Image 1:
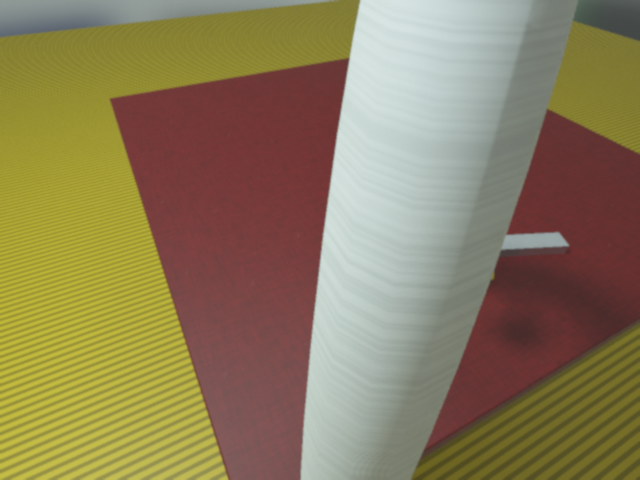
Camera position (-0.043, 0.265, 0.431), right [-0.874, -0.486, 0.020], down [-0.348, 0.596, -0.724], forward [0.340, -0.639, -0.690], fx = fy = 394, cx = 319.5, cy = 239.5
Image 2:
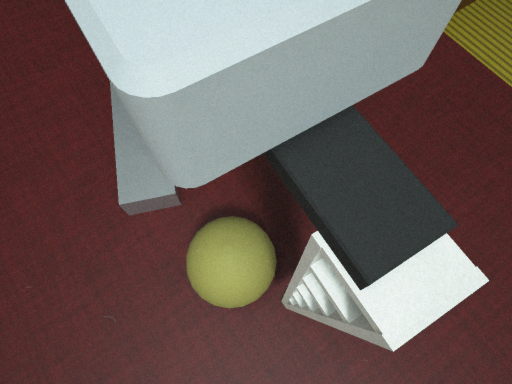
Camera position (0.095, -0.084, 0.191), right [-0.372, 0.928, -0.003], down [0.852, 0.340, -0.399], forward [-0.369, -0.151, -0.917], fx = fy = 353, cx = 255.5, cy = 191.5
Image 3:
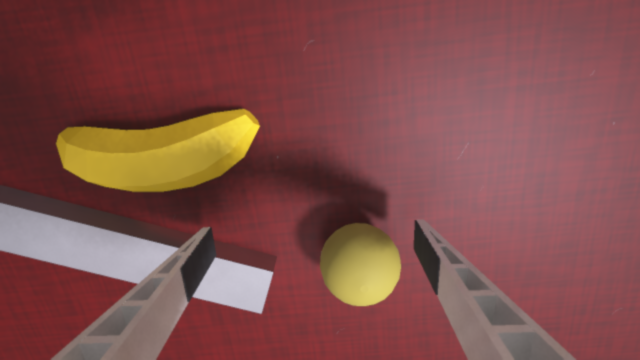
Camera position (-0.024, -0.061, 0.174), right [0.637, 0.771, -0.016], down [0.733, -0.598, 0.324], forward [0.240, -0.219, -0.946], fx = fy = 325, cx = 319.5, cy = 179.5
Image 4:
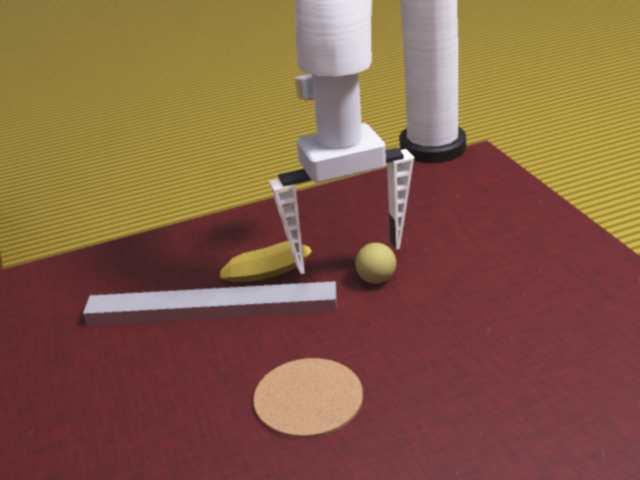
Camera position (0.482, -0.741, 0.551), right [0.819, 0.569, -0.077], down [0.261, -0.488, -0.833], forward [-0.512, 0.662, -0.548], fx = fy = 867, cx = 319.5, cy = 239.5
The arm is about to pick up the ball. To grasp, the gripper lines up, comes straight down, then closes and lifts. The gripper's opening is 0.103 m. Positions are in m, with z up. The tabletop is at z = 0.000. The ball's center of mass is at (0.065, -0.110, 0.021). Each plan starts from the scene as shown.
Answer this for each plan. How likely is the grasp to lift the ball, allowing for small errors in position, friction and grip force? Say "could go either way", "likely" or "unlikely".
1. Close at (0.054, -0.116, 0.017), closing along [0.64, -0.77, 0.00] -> likely
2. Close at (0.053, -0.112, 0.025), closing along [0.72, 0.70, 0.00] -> likely
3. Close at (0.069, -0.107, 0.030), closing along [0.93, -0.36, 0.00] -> could go either way
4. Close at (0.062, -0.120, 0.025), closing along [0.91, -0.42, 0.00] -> likely
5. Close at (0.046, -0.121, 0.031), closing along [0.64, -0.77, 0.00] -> unlikely
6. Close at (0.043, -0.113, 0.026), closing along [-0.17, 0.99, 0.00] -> unlikely
